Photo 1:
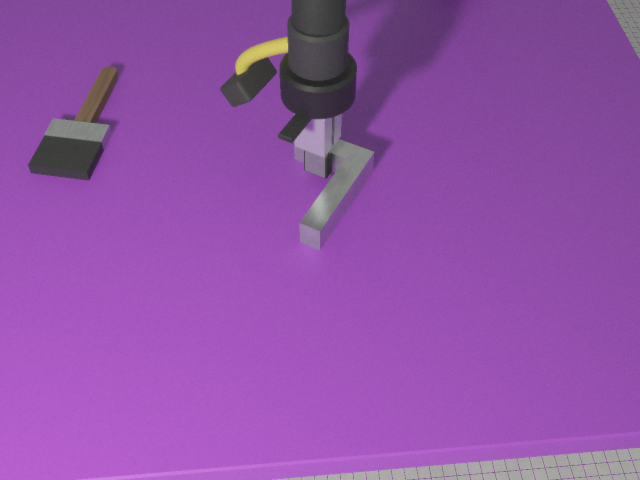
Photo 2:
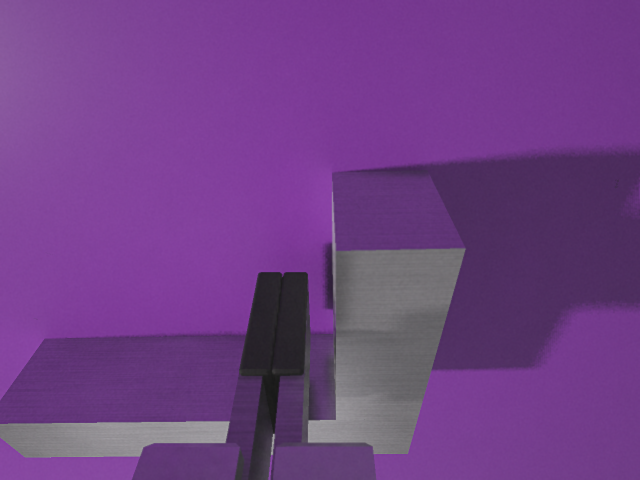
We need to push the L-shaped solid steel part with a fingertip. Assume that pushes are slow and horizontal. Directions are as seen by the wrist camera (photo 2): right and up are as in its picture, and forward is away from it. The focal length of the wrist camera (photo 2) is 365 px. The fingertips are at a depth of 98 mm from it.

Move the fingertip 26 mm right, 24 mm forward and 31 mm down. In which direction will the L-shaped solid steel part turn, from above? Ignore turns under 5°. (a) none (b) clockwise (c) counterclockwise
b

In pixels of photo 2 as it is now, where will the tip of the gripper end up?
(371, 385)

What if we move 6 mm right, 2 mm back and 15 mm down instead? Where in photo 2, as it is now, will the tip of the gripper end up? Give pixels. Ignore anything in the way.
(309, 363)

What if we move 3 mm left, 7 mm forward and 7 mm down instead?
(279, 326)

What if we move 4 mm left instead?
(271, 306)
